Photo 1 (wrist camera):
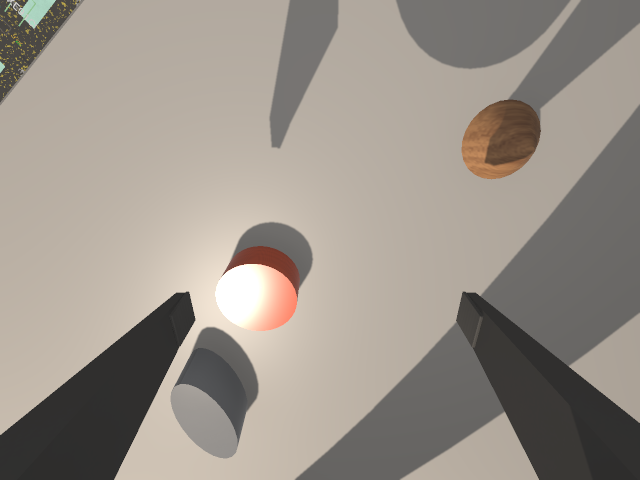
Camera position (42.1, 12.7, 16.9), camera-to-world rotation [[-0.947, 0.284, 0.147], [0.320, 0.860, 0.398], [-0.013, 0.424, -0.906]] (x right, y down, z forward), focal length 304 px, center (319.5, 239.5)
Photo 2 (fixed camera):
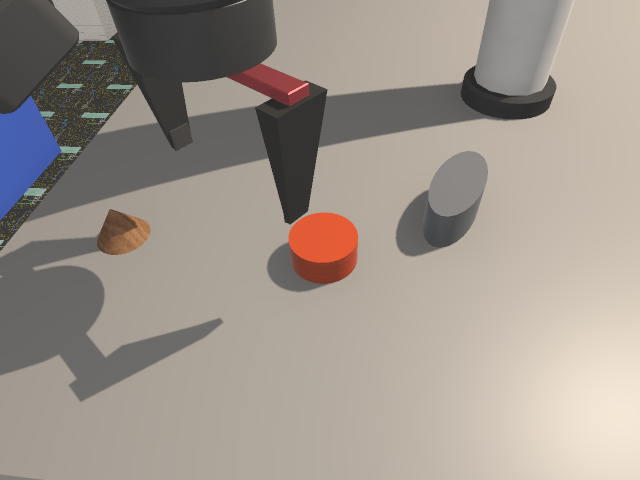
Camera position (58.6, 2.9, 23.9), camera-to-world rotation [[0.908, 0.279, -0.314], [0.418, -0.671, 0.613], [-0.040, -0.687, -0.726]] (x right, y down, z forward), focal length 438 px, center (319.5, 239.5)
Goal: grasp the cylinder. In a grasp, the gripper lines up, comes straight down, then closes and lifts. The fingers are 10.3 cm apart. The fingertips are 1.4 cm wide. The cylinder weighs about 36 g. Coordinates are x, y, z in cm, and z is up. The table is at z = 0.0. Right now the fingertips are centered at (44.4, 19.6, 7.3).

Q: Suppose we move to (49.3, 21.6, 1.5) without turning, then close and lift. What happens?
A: It's held firmly, and lifts cleanly.

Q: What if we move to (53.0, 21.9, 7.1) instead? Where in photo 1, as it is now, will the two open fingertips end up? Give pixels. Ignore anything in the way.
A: (55, 388) and (275, 389)

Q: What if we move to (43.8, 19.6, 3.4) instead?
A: (232, 254) and (438, 254)

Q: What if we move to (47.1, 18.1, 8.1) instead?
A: (95, 308) and (383, 308)

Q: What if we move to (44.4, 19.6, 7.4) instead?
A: (191, 308) and (460, 308)
